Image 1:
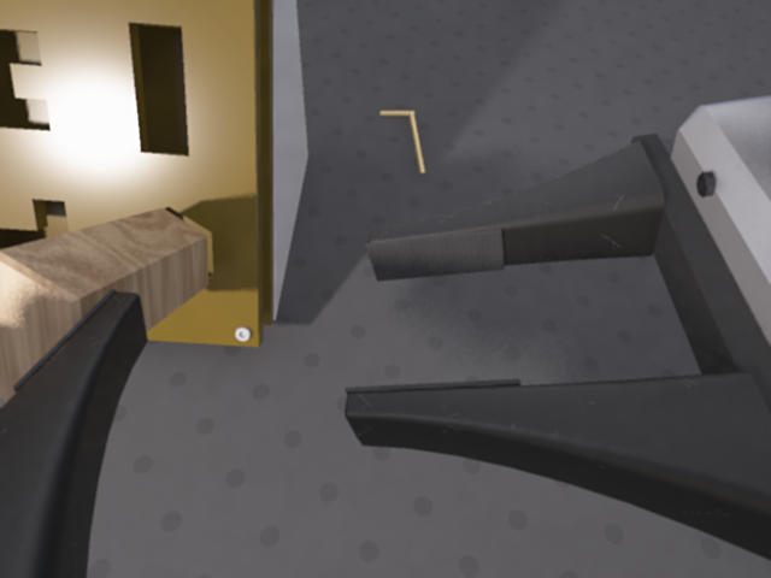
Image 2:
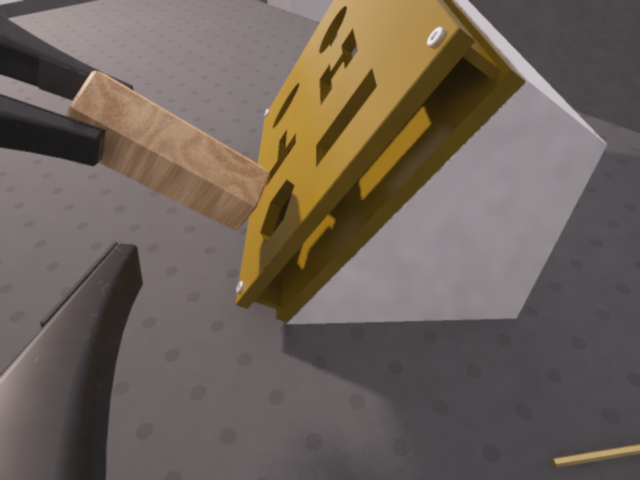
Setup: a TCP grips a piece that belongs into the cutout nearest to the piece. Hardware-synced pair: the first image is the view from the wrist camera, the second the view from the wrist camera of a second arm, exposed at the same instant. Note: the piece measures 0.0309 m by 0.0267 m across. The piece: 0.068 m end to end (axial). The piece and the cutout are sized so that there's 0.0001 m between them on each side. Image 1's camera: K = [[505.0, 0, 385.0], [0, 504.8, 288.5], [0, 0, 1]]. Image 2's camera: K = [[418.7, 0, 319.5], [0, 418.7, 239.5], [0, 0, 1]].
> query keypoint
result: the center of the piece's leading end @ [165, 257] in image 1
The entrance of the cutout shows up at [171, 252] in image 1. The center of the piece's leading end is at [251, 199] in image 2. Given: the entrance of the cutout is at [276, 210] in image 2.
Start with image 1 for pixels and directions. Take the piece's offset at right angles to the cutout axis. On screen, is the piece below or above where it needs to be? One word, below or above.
above
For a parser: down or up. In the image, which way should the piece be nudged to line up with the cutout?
down
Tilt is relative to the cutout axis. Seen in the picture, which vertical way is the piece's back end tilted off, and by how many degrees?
Up, 4.3°
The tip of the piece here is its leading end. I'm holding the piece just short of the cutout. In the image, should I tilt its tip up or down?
Up
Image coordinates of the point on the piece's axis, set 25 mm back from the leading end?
[125, 277]
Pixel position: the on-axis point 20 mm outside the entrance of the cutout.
[145, 270]
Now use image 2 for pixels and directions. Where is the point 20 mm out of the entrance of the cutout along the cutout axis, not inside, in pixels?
[233, 190]
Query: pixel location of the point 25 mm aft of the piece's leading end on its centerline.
[194, 168]
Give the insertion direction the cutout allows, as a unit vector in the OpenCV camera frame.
[0.84, 0.38, 0.39]
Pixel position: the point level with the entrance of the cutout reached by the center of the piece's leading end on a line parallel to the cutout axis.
[278, 211]
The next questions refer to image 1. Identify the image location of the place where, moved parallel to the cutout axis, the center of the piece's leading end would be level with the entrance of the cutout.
[181, 246]
